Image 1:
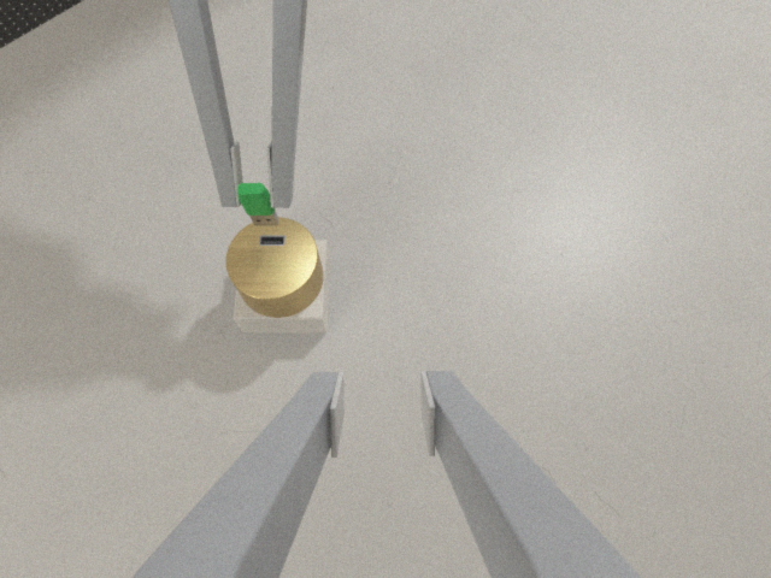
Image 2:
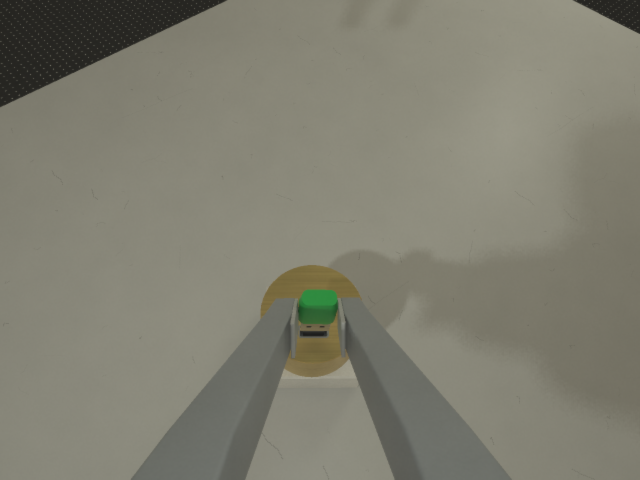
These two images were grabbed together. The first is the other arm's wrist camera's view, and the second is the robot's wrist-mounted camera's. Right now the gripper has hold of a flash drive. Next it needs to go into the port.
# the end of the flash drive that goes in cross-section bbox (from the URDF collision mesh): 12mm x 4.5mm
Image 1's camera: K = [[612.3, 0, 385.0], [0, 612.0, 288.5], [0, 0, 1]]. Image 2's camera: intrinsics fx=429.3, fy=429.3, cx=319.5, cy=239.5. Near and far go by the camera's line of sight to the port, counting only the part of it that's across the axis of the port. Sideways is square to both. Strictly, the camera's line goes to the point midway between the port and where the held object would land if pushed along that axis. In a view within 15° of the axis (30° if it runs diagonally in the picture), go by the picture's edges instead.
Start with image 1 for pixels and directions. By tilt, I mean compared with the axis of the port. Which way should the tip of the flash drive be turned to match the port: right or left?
Left
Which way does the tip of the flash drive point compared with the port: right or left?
Right
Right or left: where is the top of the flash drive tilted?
left
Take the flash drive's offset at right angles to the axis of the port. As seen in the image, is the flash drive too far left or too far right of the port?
Too far right
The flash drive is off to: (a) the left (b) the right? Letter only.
b
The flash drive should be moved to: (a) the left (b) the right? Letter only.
a
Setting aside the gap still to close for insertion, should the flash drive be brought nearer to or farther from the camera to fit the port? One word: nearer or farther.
nearer
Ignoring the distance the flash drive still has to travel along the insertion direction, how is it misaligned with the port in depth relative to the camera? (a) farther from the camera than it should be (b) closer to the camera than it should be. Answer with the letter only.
a
